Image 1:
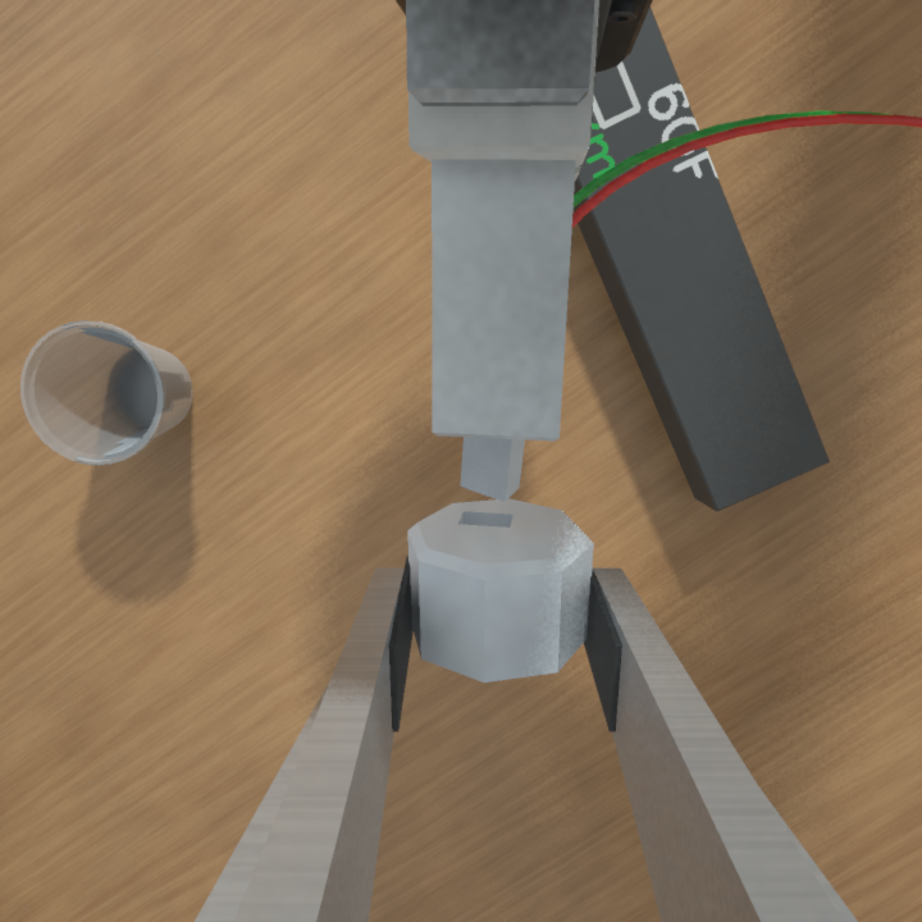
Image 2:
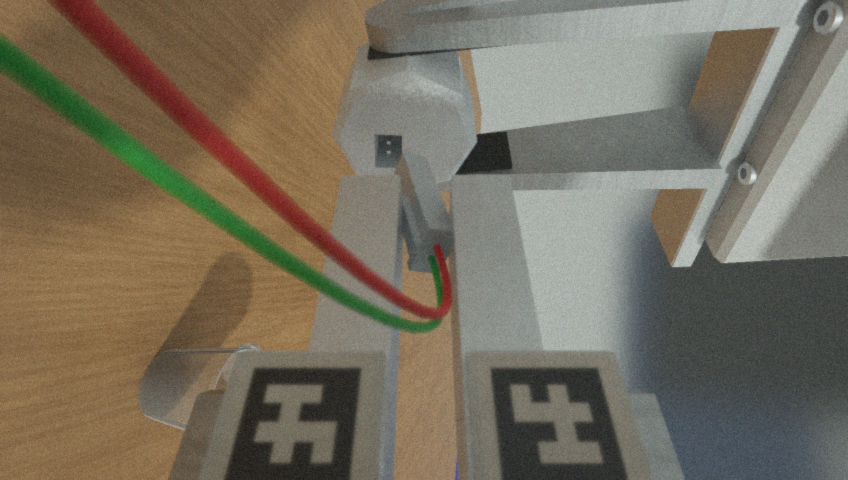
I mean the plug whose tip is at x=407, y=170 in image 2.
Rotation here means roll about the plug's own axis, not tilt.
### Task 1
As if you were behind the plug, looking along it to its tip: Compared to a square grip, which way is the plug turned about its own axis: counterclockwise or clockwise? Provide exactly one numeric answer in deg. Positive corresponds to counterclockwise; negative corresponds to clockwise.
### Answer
-21
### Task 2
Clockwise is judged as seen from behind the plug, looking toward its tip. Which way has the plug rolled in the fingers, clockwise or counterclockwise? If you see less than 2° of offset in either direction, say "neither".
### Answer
clockwise
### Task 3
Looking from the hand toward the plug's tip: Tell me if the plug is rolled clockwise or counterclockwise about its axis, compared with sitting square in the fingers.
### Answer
clockwise
